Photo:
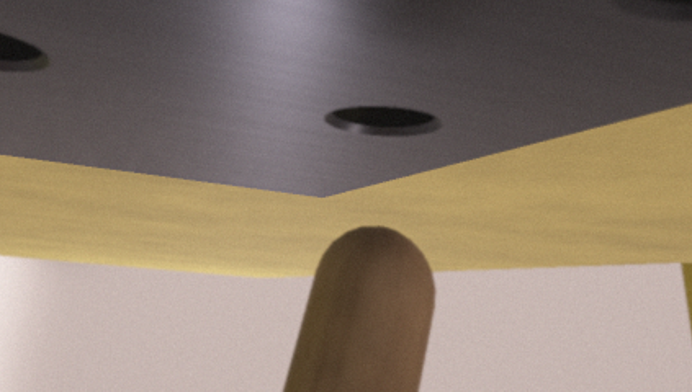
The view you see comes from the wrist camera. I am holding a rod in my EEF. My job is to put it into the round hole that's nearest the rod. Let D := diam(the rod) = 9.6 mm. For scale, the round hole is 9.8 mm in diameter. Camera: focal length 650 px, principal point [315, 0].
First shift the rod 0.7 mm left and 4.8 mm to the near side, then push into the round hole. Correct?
Not yet. That move goes the wrong way. Tilt the rod's rear end 12.0° right and 4.0° to the far side, pivoting on its leading end. Shift the rod 0.7 mm left and 4.8 mm to the far side. Then guide it straight in.
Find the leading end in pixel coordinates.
[388, 229]
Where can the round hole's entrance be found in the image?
[383, 122]
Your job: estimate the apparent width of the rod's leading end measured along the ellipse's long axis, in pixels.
24 px
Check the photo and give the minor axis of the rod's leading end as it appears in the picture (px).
4 px
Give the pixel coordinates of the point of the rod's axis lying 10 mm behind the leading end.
[356, 363]
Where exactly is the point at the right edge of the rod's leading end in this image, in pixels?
[399, 232]
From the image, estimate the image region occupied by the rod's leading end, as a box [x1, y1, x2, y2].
[376, 225, 399, 233]
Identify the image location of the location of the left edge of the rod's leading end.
[376, 226]
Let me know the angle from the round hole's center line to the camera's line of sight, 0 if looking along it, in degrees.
75.7°
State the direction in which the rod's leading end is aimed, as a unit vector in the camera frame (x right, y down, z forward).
[0.28, -0.85, 0.44]
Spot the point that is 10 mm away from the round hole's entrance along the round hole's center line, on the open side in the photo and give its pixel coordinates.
[379, 232]
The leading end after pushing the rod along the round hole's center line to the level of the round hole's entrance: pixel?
[391, 109]
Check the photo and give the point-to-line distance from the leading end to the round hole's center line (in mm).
4.8 mm
